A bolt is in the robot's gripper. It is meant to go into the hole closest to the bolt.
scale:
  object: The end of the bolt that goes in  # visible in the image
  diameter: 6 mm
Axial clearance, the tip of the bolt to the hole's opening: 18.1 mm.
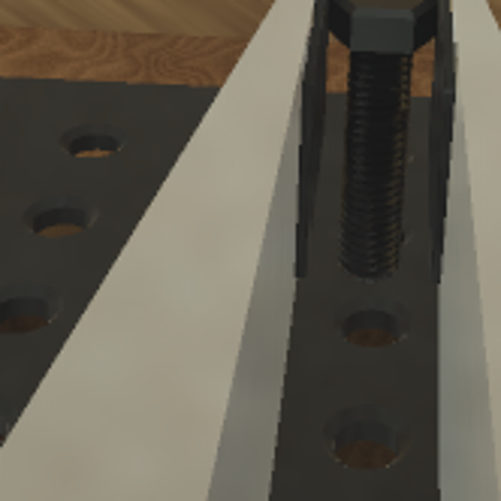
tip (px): x=368, y=264
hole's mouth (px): x=367, y=436
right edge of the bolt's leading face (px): x=398, y=265
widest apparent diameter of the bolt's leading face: 60 px
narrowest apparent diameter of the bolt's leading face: 36 px
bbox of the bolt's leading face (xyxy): [338, 246, 398, 283]
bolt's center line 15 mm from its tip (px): x=376, y=126
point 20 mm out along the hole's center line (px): x=377, y=263
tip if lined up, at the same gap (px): x=376, y=280
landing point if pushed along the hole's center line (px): x=359, y=418
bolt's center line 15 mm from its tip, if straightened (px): x=376, y=126
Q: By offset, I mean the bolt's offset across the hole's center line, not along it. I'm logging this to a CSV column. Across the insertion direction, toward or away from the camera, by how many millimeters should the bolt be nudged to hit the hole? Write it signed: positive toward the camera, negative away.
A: 2.5
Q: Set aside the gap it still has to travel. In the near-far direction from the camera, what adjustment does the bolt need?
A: Move it nearer the camera.
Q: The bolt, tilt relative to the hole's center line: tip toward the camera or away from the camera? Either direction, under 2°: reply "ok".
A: ok
